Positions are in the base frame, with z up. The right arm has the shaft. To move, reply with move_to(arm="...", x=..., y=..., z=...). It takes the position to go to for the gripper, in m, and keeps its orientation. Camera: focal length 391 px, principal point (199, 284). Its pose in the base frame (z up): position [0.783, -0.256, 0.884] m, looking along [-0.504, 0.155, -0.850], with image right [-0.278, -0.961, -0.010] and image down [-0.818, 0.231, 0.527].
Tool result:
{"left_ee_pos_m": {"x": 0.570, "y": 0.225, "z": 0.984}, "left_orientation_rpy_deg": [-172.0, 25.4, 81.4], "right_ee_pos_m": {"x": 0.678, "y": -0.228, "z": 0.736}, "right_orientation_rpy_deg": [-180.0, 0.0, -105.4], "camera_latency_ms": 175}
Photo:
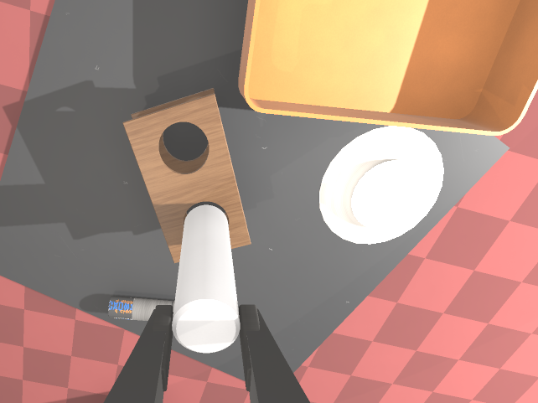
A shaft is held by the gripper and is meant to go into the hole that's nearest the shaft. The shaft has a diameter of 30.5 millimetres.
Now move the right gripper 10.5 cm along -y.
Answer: move_to(arm="right", x=0.678, y=-0.333, z=0.736)
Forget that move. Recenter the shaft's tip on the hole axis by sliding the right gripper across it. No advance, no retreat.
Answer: move_to(arm="right", x=0.678, y=-0.228, z=0.736)
